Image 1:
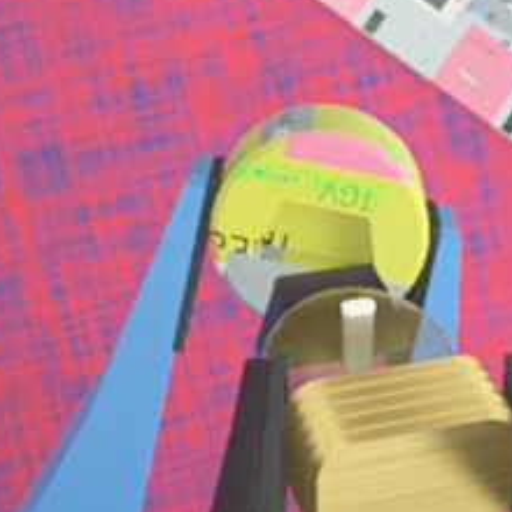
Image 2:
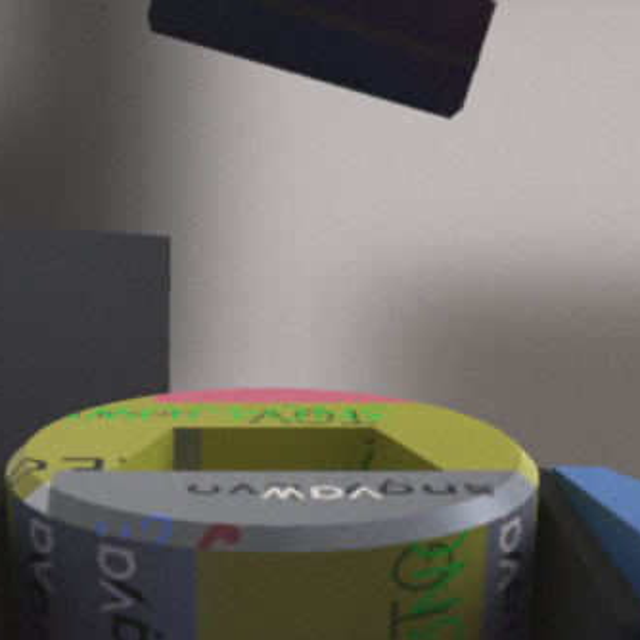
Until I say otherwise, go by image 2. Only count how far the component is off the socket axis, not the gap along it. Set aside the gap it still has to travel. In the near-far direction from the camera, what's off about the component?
It's too far from the camera.
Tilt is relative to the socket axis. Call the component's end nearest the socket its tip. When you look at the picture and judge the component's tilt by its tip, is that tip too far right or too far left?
The tip is too far left.
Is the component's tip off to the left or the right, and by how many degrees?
The left, 16°
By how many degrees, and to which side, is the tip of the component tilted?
16° to the left
